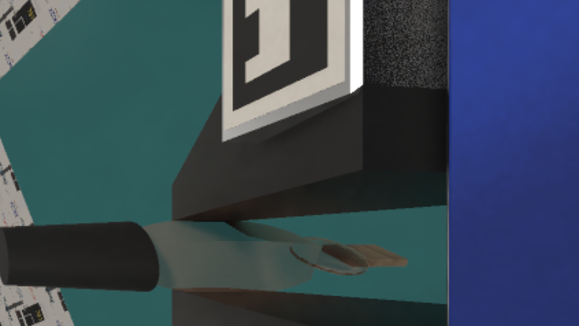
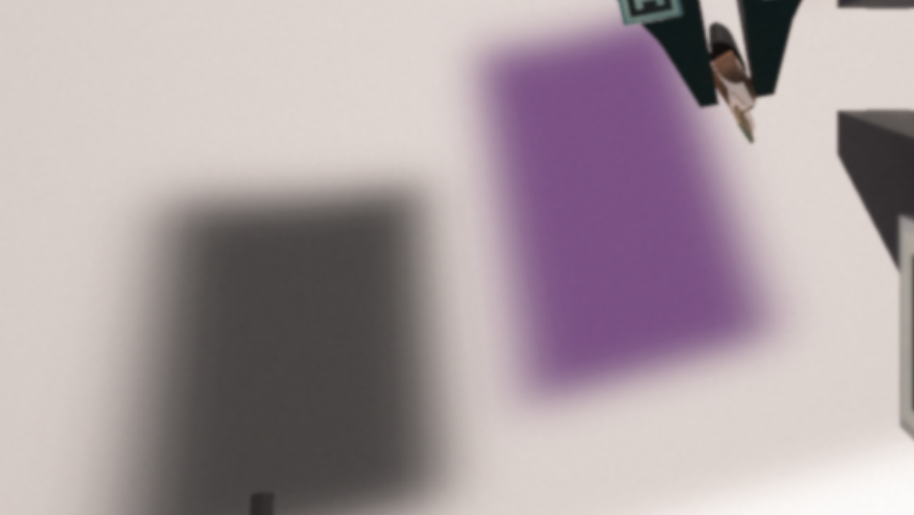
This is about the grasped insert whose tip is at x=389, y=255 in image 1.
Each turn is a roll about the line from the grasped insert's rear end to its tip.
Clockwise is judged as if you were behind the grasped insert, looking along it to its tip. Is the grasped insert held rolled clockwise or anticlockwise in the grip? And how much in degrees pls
21.4° clockwise
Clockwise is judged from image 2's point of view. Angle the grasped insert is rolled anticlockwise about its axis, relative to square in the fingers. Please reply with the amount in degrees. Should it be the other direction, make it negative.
21.4
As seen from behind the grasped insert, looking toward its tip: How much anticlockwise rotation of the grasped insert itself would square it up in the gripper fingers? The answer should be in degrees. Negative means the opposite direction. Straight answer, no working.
21.4
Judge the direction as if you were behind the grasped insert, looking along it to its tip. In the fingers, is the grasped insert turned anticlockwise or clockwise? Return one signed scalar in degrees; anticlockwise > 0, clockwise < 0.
-21.4
